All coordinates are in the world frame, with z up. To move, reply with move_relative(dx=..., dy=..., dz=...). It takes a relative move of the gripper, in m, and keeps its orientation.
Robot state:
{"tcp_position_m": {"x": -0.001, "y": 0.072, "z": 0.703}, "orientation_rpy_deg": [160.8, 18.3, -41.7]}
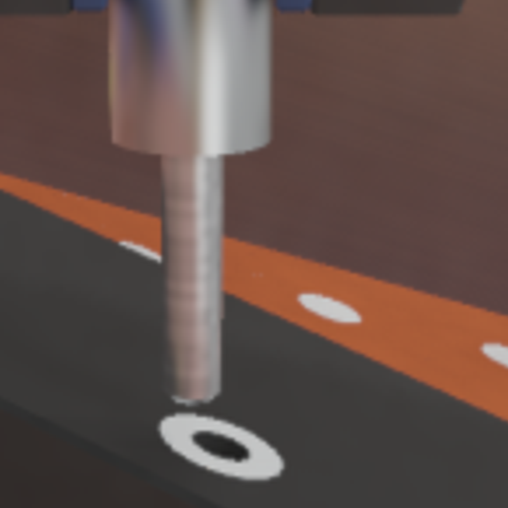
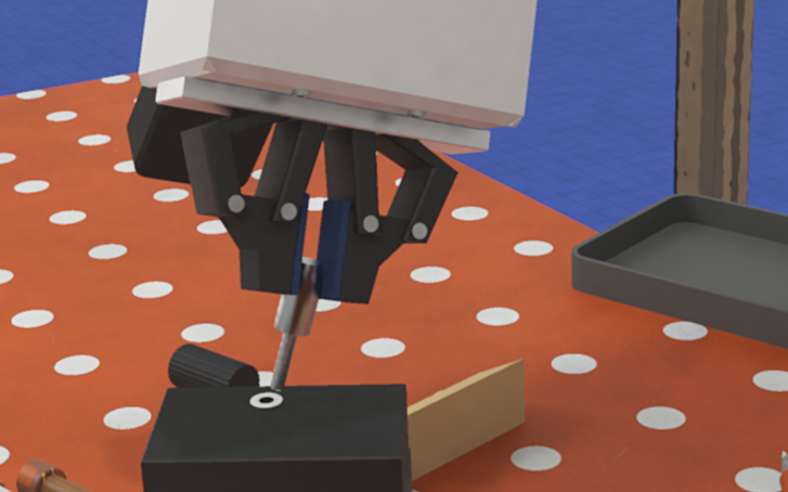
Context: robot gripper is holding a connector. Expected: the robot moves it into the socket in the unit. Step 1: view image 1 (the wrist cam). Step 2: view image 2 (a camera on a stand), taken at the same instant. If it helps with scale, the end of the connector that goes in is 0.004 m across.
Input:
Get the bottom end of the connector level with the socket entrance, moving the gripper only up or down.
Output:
move_relative(dx=0.000, dy=0.000, dz=-0.003)

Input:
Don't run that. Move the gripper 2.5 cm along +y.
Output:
move_relative(dx=0.000, dy=0.025, dz=0.000)

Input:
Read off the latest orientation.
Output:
[160.8, 18.3, -41.7]
